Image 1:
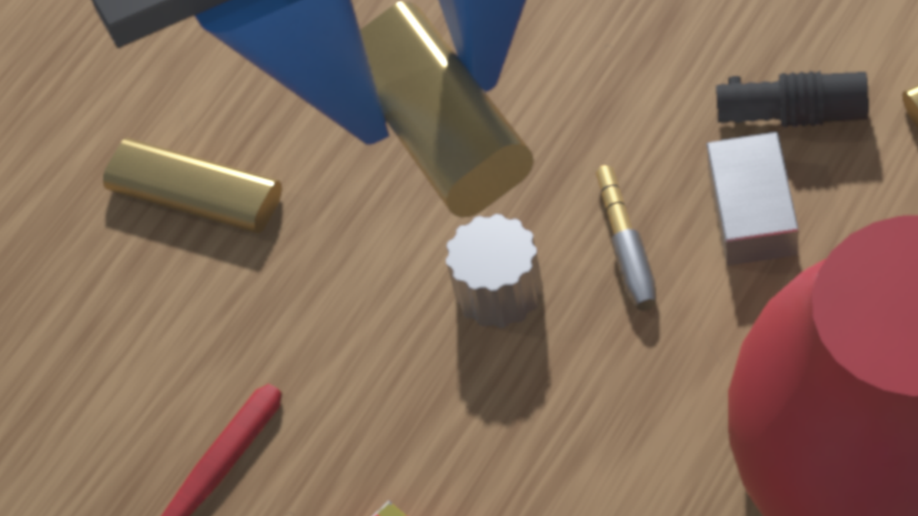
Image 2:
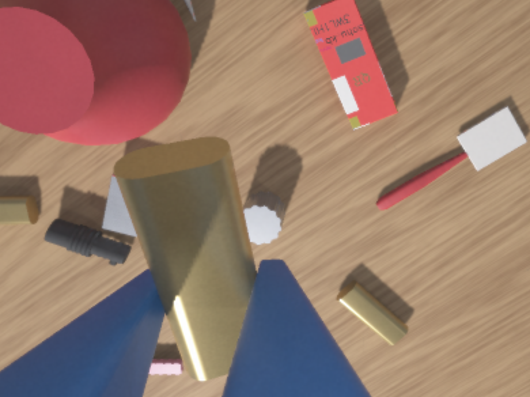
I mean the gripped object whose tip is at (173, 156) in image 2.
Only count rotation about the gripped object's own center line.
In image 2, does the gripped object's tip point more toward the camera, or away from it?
toward
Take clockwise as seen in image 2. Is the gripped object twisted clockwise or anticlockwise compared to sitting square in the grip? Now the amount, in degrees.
16° anticlockwise
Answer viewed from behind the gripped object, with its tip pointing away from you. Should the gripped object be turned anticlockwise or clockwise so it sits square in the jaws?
anticlockwise
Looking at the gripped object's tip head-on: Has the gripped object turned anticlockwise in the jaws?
yes
